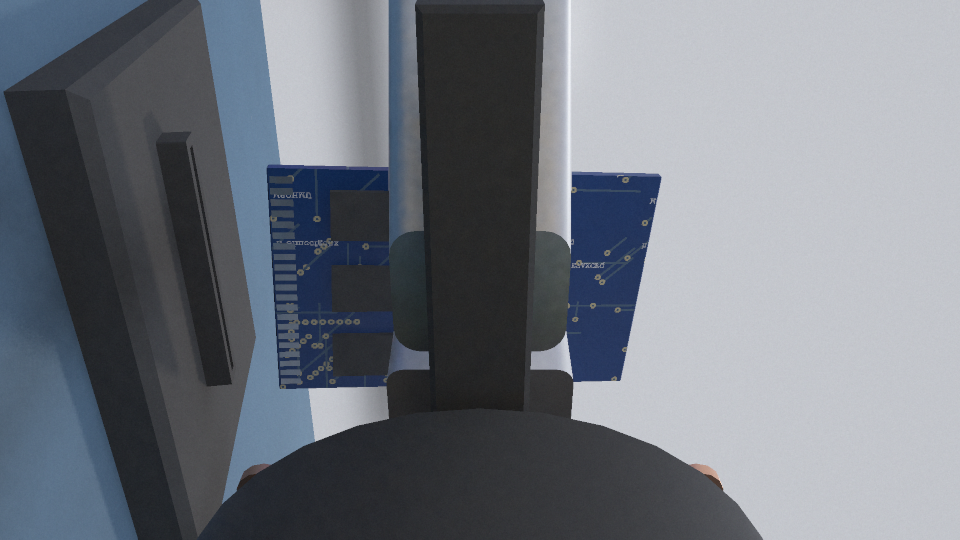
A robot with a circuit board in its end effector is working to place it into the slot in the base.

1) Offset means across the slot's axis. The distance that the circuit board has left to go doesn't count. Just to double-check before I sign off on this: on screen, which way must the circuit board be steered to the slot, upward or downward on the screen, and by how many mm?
Upward, 3.9 mm
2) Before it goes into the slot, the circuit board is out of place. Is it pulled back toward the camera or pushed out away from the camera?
Pulled back
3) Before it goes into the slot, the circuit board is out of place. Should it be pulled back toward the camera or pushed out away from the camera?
Pushed out
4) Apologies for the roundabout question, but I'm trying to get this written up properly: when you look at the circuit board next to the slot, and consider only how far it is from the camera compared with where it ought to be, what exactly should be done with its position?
Move it farther from the camera
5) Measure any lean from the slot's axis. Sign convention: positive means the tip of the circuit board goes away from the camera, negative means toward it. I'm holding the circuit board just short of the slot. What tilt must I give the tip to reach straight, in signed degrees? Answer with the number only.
1.6
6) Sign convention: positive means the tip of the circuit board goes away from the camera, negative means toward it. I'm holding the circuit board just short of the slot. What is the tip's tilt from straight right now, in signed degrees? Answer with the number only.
-1.6
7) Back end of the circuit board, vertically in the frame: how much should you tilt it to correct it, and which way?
4.0°, up
